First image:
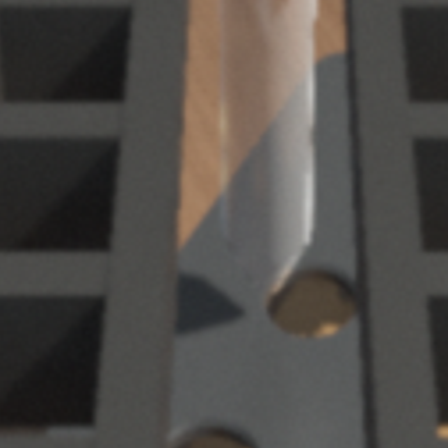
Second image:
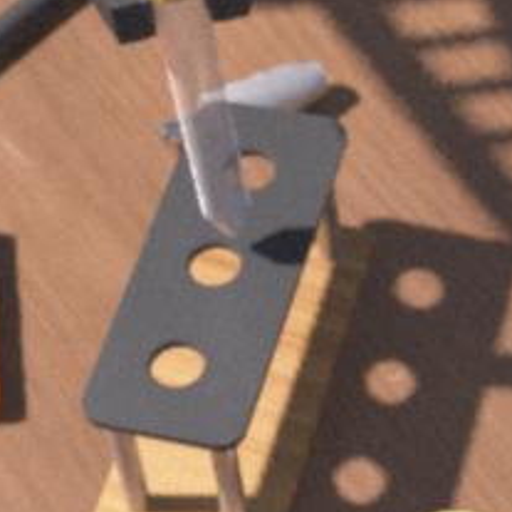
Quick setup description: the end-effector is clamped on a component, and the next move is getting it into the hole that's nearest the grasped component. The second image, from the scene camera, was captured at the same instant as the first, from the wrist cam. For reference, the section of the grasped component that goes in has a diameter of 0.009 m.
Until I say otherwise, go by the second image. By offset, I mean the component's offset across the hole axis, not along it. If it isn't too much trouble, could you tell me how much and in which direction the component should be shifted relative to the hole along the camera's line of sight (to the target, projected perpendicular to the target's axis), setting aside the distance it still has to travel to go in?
2.7 mm toward the camera

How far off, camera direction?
2.7 mm too far from the camera.

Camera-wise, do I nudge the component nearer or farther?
nearer

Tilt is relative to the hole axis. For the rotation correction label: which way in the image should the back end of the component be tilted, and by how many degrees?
Right, 3°

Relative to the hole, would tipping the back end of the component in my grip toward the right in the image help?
Yes

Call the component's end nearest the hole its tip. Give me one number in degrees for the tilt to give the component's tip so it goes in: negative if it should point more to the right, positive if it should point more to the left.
+3°

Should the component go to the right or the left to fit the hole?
It should go to the left.
